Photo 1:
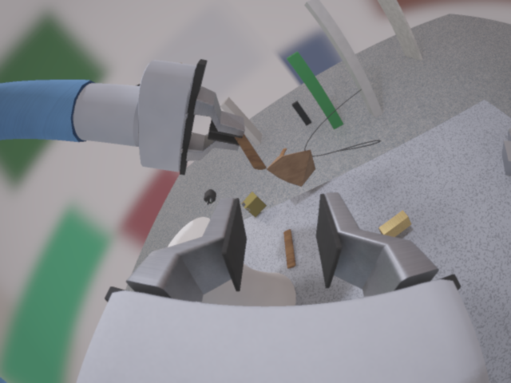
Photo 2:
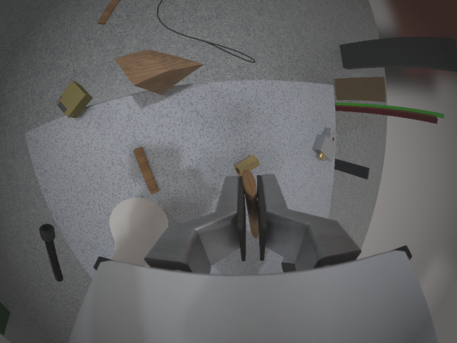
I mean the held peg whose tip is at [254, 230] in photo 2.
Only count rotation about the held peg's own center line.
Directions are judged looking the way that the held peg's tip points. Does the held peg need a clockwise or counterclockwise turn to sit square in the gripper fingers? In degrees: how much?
11° clockwise
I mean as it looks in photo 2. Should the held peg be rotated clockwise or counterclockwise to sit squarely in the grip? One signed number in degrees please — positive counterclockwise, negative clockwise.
-11
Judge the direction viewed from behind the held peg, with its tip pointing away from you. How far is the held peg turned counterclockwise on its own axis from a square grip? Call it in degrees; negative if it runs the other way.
11
